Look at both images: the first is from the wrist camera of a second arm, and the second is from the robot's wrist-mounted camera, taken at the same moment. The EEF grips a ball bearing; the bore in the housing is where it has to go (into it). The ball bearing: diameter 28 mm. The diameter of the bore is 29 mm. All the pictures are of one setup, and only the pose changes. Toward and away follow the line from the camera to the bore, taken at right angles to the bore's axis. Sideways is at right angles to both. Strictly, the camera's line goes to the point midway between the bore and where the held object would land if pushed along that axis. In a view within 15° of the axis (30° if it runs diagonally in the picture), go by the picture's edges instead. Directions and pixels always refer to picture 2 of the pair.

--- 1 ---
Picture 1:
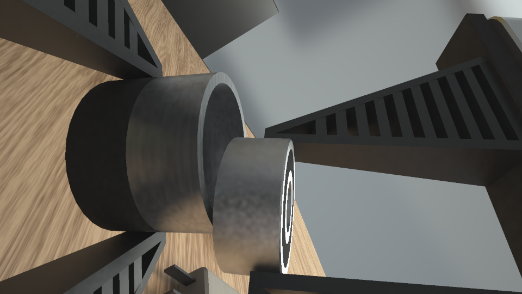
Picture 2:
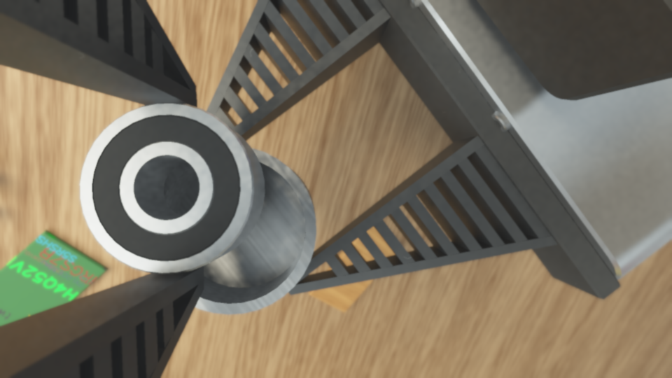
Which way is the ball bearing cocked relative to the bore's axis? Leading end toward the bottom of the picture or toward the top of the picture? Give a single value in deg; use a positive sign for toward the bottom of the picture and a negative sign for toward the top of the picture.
3
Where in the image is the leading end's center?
(191, 189)

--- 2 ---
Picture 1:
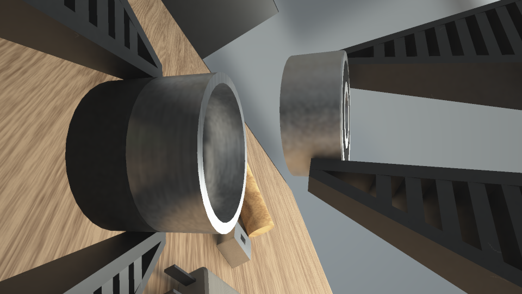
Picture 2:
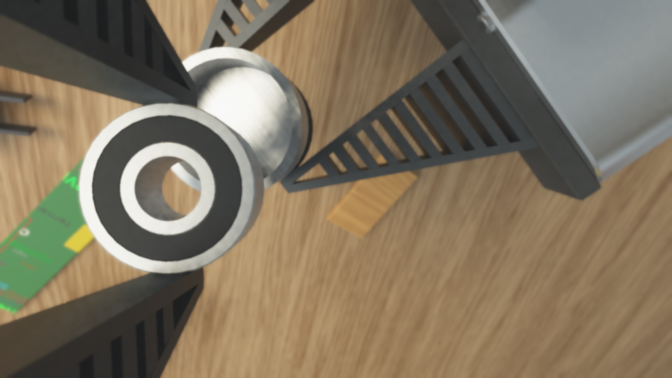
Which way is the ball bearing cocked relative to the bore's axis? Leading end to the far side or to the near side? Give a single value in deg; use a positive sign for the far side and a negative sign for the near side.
7
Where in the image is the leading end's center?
(190, 187)

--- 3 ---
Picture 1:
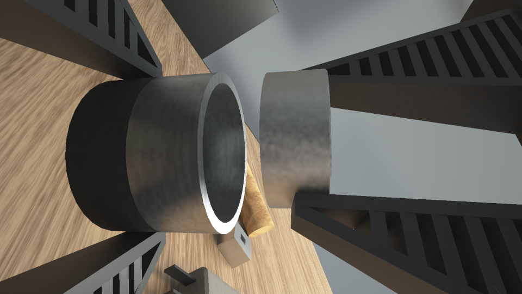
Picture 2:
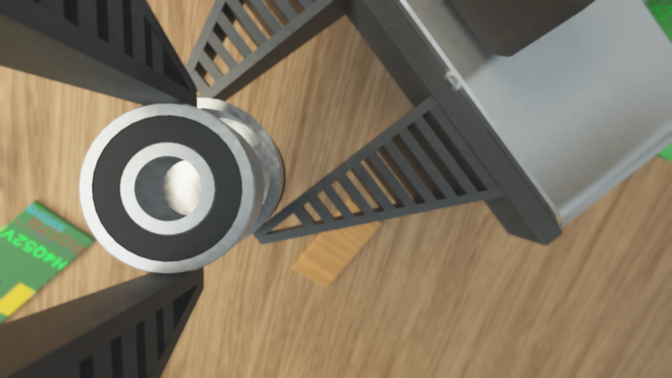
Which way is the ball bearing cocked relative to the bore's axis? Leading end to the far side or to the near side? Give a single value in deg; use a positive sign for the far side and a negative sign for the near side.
-1
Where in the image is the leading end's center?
(190, 187)

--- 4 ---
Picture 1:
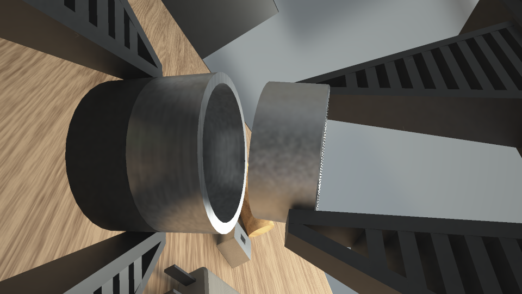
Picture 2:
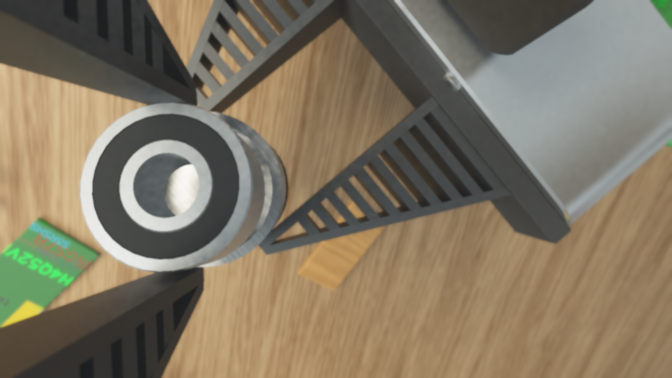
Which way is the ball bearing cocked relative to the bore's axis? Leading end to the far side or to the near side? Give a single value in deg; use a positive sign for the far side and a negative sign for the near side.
-3
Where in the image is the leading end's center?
(192, 192)

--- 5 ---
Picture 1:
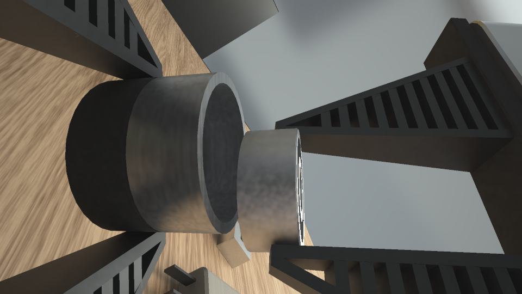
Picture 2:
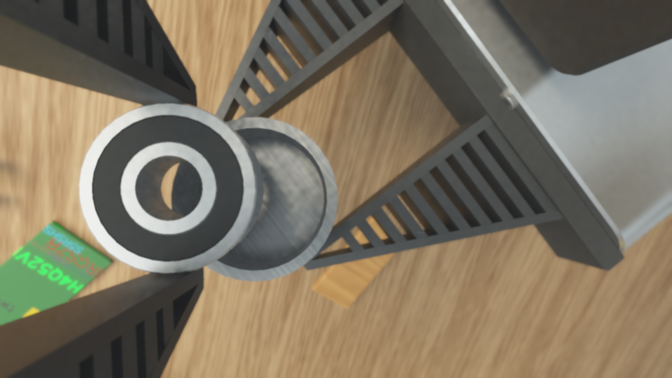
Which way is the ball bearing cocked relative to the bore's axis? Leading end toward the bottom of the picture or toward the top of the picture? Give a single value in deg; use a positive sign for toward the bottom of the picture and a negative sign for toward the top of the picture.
-1
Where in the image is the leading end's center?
(190, 188)

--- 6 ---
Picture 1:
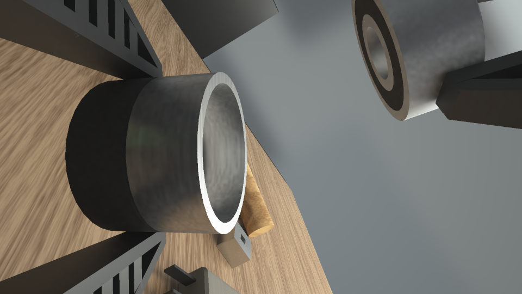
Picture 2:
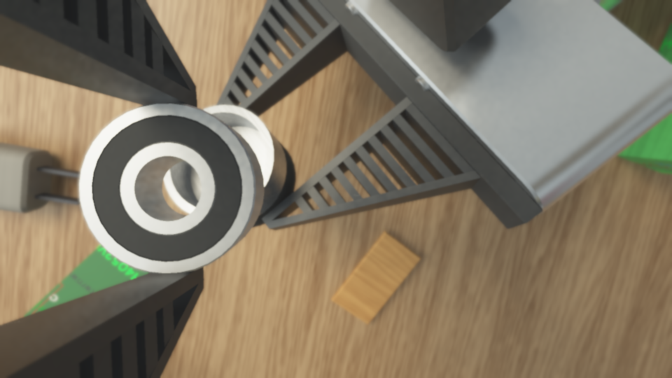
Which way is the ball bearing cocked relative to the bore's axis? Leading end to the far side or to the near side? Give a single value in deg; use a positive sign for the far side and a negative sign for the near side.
17
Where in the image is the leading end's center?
(190, 187)
